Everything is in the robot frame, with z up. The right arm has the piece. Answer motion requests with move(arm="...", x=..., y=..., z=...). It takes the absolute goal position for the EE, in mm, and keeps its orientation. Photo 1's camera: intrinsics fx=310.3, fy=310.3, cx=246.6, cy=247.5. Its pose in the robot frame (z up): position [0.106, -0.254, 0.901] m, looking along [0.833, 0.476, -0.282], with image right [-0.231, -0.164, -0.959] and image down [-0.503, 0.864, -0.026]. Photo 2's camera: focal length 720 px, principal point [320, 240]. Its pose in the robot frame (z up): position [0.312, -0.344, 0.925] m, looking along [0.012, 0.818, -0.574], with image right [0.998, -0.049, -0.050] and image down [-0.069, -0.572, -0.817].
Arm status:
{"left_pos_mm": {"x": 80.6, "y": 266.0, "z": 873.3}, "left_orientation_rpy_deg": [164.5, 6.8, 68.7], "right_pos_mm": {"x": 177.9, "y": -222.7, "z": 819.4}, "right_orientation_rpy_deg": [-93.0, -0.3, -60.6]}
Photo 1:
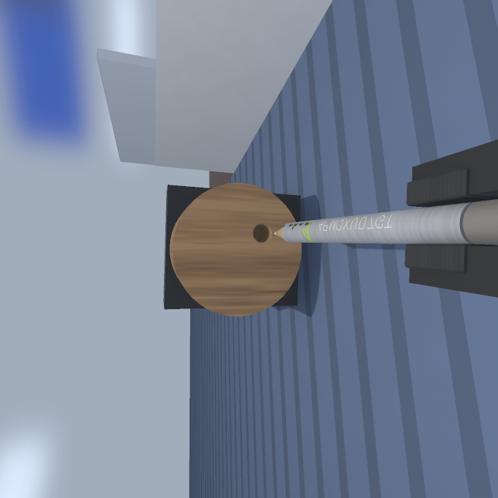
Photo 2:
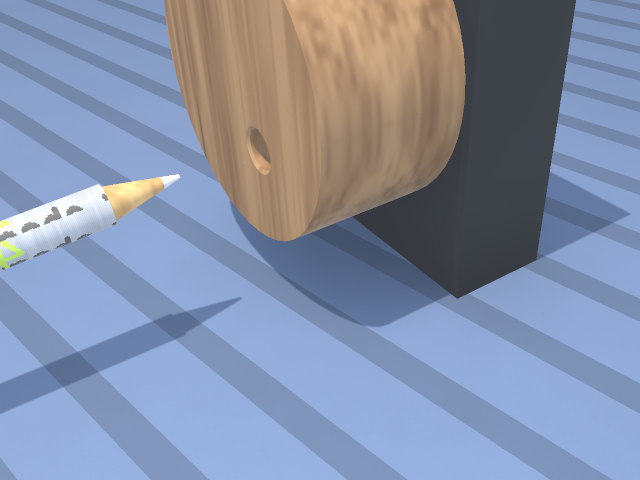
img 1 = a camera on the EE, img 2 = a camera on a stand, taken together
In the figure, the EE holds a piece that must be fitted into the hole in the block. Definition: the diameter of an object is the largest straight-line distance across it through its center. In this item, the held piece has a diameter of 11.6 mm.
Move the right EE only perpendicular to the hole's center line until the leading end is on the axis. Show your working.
Now at {"x": 177.9, "y": -222.7, "z": 819.4}
Move by {"x": 0.4, "y": -0.7, "z": 0.4}
x: 177.9 + 0.4 = 178.3
y: -222.7 - 0.7 = -223.4
z: 819.4 + 0.4 = 819.8
=> move(arm="right", x=178.3, y=-223.4, z=819.8)
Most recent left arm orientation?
[164.5, 6.8, 68.7]
